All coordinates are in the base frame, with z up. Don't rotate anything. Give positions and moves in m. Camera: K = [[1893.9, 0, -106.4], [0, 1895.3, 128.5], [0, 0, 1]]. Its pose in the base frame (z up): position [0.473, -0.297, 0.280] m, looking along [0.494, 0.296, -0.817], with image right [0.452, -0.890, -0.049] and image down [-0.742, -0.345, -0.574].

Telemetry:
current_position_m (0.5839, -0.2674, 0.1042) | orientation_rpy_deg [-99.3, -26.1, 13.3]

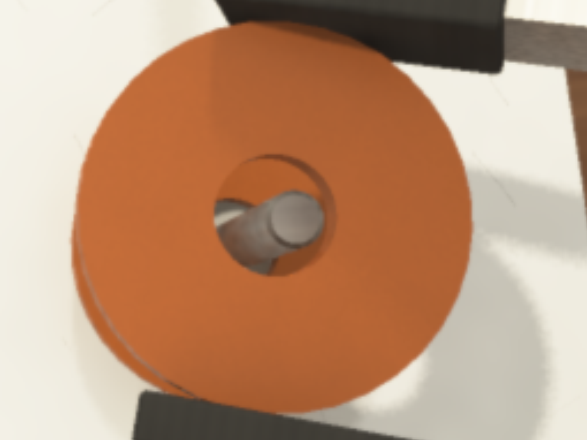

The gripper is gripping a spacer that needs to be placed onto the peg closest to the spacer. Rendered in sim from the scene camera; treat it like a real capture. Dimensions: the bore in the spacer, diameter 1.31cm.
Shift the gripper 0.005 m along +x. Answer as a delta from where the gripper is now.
(0.0050, 0.0000, 0.0000)
